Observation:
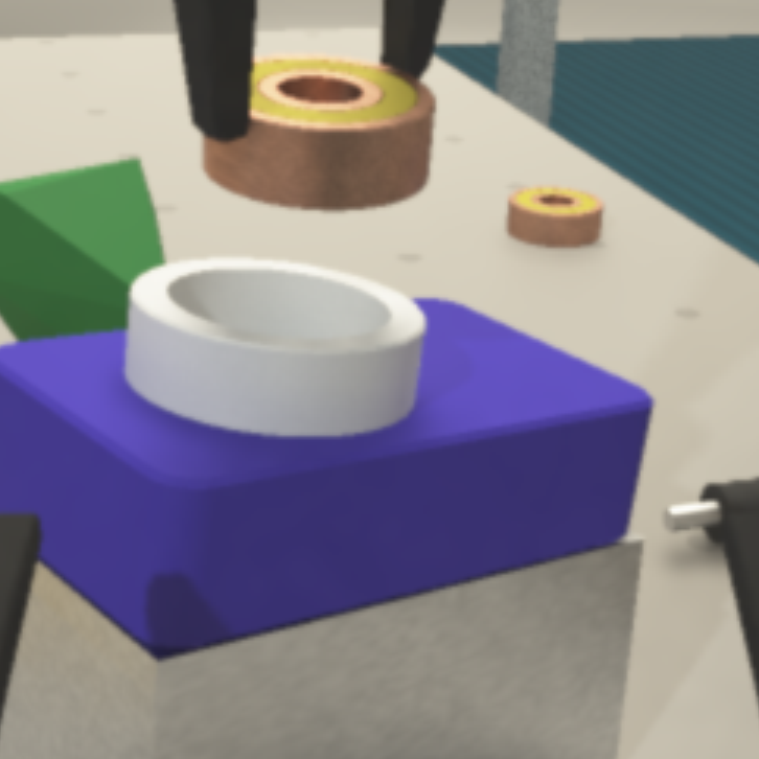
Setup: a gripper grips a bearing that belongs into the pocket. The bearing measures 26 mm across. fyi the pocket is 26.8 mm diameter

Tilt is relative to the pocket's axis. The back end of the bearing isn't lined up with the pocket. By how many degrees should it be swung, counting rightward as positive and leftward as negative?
+3°
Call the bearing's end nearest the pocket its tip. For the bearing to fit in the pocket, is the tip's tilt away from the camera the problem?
Yes
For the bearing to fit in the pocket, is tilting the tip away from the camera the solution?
No
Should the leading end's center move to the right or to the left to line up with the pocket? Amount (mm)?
2.4 mm left
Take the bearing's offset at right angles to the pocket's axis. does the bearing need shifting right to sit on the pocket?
no
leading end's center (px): (315, 167)
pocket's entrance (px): (279, 300)
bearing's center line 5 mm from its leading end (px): (318, 125)
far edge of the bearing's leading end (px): (318, 129)
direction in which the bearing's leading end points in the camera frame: [-0.08, 0.86, 0.50]
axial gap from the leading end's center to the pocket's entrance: 16.6 mm
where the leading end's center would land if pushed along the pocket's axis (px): (299, 306)
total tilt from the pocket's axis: 9°
